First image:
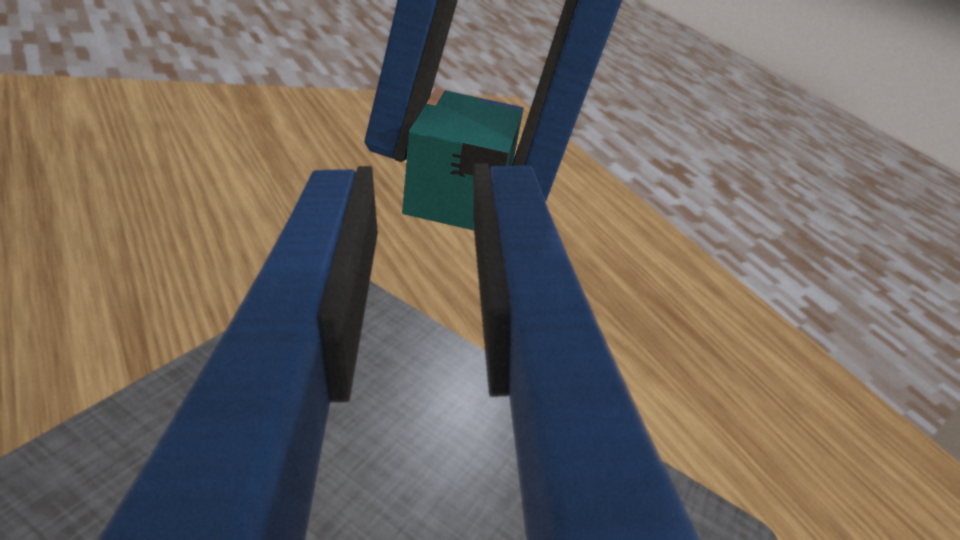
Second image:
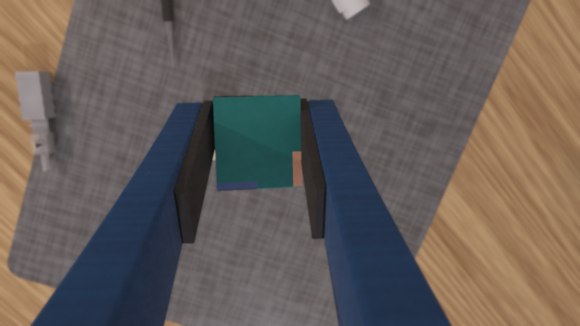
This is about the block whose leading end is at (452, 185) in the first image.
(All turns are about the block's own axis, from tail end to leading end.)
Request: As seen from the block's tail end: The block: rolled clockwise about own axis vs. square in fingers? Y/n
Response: yes
